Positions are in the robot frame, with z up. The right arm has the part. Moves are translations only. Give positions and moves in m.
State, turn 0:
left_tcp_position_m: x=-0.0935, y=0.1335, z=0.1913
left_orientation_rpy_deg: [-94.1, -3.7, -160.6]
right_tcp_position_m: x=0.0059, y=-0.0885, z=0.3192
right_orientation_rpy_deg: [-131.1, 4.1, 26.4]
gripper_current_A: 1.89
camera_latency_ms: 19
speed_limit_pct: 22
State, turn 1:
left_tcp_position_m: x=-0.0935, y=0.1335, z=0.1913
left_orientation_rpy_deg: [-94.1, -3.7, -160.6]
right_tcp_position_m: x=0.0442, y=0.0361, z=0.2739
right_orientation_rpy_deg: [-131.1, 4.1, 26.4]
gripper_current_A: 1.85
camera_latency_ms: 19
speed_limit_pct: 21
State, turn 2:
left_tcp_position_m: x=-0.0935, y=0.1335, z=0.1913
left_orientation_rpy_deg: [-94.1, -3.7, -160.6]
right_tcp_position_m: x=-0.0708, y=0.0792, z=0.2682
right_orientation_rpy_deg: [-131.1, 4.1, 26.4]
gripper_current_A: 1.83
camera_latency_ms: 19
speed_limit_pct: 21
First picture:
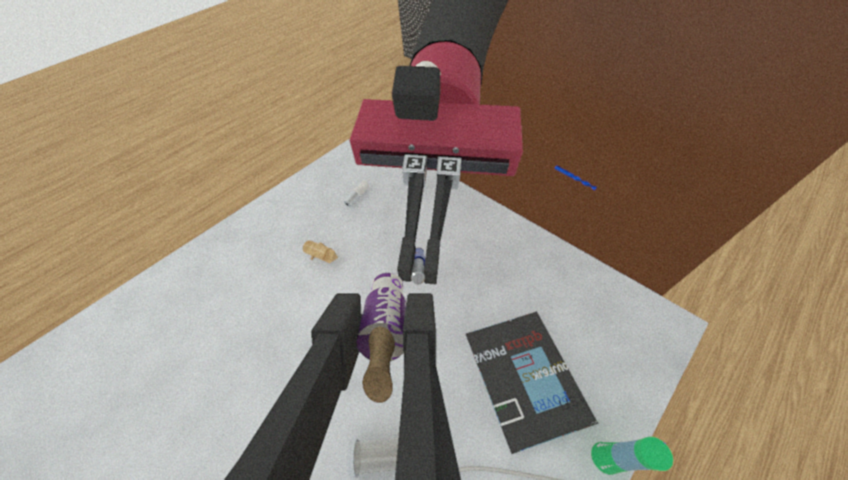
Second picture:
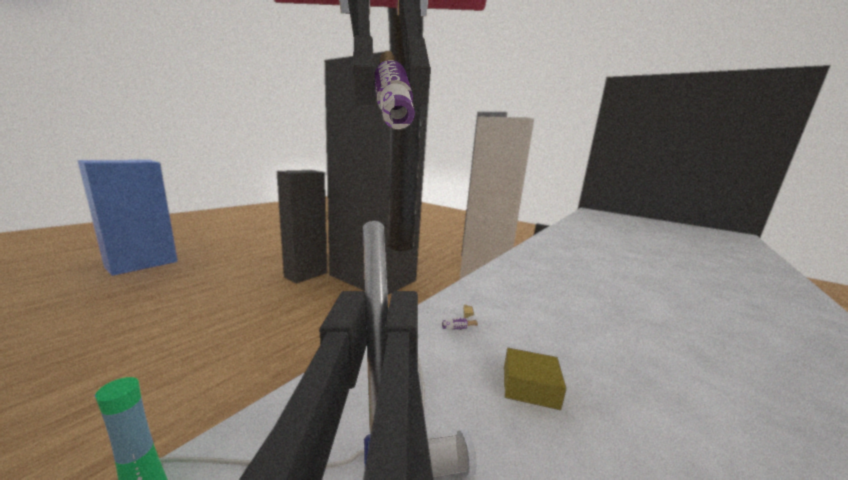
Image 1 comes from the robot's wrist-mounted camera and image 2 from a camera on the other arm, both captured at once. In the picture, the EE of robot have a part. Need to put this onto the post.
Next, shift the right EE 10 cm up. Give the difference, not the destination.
x=0.0000, y=0.0000, z=0.1000
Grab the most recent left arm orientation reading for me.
[-94.1, -3.7, -160.6]
